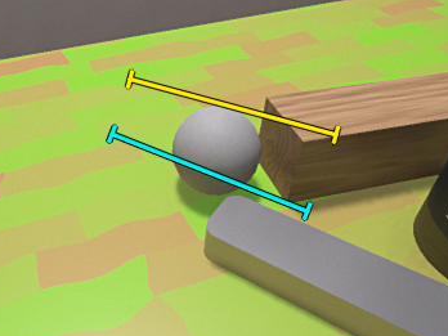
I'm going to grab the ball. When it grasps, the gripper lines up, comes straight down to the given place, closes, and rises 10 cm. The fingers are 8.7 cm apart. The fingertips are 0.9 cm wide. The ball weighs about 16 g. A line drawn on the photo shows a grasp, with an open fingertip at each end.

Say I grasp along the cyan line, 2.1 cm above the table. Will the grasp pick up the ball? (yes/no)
no
